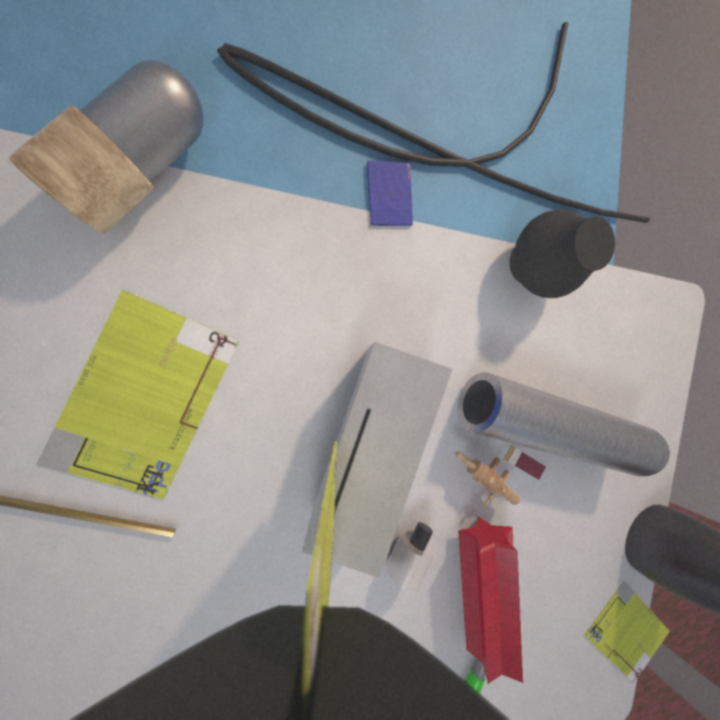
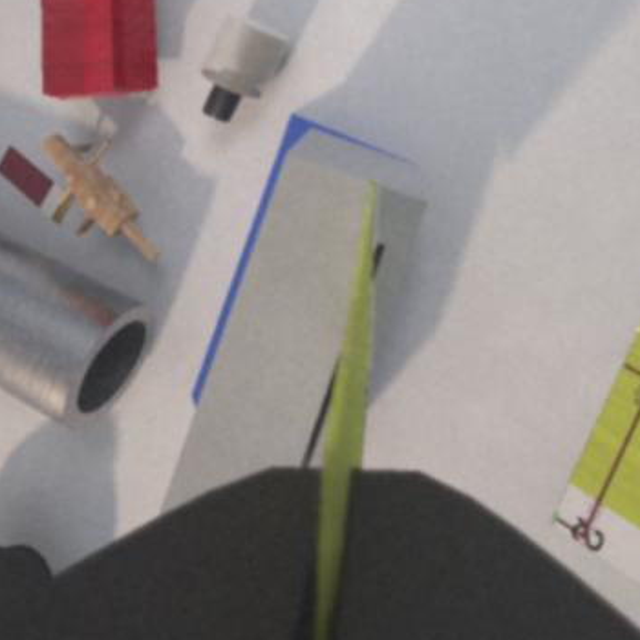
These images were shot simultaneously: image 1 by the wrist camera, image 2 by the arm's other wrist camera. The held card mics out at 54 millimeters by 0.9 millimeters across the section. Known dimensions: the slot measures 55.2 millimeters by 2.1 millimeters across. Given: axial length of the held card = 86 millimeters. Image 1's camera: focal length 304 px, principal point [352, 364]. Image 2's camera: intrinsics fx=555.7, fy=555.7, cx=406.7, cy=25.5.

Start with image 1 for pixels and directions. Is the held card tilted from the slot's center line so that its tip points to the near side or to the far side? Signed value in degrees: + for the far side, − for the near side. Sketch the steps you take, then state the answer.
Tip at [333, 504]
50 mm back along its center line: [323, 591]
If it were straight, that would be at [322, 593]
The difference has a component of 1.5 px to the near side
At about 3.77 px/mm, that's 1.5 / 3.77 = 0.4 mm
Its back end leans asin(0.4 / 50) = 0° that way
=> 0
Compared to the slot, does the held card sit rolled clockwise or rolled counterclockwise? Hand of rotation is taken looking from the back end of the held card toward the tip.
Counterclockwise
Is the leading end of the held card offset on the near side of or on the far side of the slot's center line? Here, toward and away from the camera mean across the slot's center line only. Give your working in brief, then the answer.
Image 1: tip at [333, 504], slot at [348, 468]
Image 2: tip at [369, 294], slot at [343, 356]
Let g be the gap along the axis, d the offset away from image 1's camera, and s the offset to the right in image 1
s ≈ -5.1 mm
In image 1 it looks 14.5 mm out along the axis: 0.33 g + 0.94 d + 0.05 s = 14.5
In image 2 it looks -13.0 mm out along the axis: 0.49 g - 0.87 d + 0.08 s = -13.0
Solving: g = 1.3 mm, d = 15.2 mm
=> Far side
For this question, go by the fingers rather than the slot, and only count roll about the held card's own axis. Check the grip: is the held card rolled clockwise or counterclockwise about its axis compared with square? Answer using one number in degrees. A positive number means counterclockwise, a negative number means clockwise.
0
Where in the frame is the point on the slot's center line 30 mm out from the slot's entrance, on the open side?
[347, 500]
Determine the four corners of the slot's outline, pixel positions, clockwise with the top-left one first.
[366, 408], [371, 410], [329, 529], [325, 527]
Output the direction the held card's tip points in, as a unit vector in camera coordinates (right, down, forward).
[-0.01, 0.00, 1.00]
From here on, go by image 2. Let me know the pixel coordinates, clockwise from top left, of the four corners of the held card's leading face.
[371, 184], [375, 185], [367, 405], [363, 405]
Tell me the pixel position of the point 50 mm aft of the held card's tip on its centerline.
[351, 454]
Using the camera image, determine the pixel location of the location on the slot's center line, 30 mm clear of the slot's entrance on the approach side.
[327, 449]
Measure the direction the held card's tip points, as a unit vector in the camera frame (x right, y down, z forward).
[-0.02, 0.02, 1.00]
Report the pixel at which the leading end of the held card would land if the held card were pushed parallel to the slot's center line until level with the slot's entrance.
[369, 292]
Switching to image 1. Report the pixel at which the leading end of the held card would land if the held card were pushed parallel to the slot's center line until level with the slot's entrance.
[333, 503]
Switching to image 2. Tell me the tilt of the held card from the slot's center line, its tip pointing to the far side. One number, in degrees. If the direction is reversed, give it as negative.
0
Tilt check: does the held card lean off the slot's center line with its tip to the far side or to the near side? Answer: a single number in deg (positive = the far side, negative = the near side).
0
